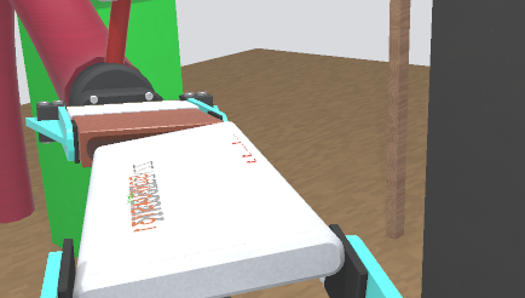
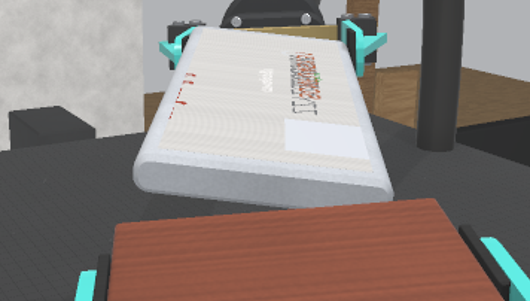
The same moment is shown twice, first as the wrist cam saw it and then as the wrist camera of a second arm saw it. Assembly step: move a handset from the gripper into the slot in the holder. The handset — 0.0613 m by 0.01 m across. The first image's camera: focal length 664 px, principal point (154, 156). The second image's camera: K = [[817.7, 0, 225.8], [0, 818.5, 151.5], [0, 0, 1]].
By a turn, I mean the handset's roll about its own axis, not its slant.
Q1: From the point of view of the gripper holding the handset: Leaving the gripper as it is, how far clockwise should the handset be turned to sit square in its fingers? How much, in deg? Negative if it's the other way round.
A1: 9

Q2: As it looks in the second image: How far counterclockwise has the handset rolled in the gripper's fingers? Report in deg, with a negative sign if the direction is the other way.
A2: -9

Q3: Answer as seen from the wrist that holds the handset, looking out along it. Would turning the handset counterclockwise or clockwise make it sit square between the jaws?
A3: clockwise
